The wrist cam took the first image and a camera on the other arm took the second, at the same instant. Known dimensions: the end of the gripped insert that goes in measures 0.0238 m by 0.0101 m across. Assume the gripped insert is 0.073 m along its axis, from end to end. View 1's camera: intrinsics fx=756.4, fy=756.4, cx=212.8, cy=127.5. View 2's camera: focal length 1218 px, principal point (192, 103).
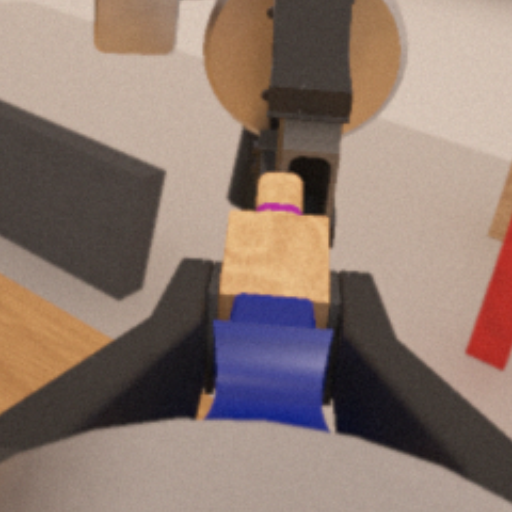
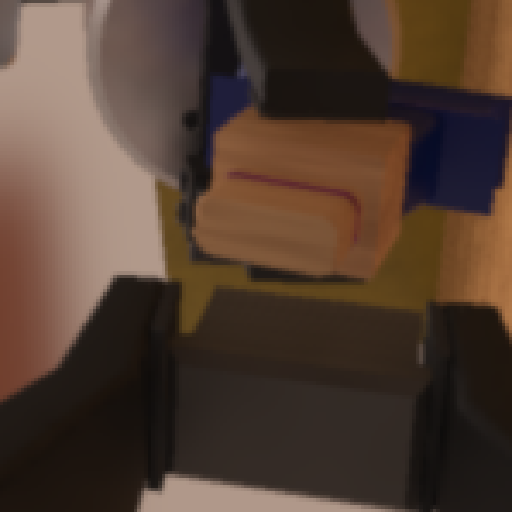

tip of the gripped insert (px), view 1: (278, 206)
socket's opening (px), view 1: (306, 195)
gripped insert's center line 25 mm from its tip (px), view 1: (274, 289)
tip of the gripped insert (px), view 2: (264, 236)
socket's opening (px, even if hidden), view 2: (314, 347)
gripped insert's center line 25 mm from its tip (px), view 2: (307, 188)
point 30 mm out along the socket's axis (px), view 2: (337, 265)
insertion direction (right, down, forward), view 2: [-0.22, 0.25, -0.94]
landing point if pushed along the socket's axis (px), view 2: (241, 288)
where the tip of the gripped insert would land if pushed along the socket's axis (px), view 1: (282, 159)
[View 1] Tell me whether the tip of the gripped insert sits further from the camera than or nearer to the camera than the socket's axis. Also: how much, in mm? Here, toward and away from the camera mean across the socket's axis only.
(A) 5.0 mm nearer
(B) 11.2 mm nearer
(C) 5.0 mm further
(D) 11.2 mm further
B
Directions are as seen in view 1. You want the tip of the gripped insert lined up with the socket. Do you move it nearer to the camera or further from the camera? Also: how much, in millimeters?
11.2 mm further
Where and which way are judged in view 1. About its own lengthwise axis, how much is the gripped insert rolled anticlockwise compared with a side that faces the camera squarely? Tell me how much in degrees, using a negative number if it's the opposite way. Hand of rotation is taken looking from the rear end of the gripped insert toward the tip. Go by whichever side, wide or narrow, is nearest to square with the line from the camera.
0
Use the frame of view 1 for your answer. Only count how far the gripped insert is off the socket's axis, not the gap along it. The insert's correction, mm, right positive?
6.9 mm
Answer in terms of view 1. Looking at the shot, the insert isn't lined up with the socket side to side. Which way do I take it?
Right
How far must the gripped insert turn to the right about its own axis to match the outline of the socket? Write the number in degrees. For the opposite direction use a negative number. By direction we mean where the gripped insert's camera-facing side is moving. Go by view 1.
1
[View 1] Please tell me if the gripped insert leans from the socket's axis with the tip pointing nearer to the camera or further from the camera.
nearer
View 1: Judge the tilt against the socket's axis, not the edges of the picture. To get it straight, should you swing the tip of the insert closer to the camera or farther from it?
farther
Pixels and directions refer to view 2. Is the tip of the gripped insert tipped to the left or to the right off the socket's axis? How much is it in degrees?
8° left
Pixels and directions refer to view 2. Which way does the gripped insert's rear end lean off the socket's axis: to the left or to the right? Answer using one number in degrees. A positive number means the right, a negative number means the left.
8
